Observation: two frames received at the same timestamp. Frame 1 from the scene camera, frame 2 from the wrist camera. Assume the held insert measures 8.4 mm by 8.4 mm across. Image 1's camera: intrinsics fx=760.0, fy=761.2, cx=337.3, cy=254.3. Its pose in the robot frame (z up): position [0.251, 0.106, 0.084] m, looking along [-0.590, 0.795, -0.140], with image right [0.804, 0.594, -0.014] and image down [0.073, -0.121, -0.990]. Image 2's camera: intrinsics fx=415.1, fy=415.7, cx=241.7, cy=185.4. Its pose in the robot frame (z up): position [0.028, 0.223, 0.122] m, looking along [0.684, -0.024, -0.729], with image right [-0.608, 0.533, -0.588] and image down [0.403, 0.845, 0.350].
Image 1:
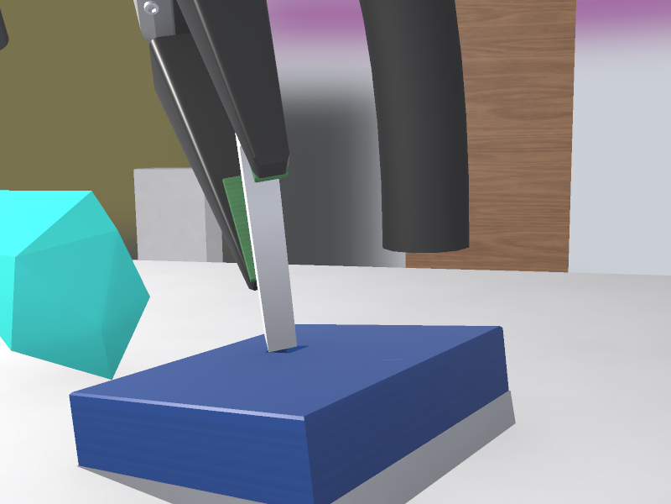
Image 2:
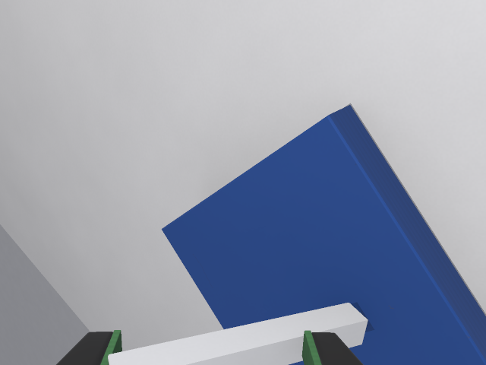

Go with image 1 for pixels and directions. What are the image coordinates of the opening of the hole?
(287, 349)

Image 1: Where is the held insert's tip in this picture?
(280, 340)

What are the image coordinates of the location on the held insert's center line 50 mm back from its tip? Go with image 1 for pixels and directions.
(262, 200)

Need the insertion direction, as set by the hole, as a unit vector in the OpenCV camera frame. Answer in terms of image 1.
[0.11, 0.99, 0.07]

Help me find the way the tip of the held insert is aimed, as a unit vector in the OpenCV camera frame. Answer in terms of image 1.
[0.04, 0.78, 0.62]

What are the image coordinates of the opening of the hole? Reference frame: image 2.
(352, 320)

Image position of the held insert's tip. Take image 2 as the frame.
(356, 322)

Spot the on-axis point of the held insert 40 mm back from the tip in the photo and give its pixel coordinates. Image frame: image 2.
(230, 353)

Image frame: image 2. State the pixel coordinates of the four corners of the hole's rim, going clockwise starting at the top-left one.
(330, 310), (357, 302), (374, 329), (347, 337)

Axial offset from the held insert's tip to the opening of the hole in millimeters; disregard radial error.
2.6 mm

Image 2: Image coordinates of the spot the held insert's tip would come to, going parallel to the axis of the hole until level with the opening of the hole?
(358, 317)

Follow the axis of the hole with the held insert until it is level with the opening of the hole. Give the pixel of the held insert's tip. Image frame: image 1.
(281, 348)

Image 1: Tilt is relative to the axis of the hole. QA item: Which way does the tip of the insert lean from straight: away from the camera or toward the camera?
The tip leans 35° away from the camera.

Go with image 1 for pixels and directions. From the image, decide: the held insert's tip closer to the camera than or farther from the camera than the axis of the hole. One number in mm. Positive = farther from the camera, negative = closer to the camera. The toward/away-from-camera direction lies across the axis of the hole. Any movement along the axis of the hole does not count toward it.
1.5

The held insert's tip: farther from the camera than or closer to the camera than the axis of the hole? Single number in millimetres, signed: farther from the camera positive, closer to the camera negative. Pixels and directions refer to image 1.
1.5
